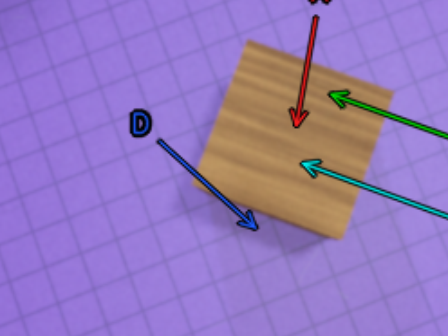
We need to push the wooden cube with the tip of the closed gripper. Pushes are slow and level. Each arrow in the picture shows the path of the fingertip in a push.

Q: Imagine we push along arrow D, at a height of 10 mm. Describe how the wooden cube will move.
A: It slides, and turns counterclockwise by about 40° (seen from above).
